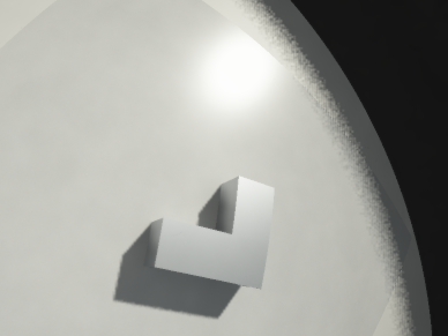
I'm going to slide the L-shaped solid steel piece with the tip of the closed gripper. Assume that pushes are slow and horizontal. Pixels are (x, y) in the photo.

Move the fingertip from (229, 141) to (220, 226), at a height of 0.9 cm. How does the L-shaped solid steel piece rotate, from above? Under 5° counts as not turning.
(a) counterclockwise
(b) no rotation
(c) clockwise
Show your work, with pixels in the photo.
In the photo, it goes mostly down.
The center of mass is at (220, 240).
The push's line passes through the center of mass.
Pushing down, through the center of mass, slides it with almost no turn.
Answer: b
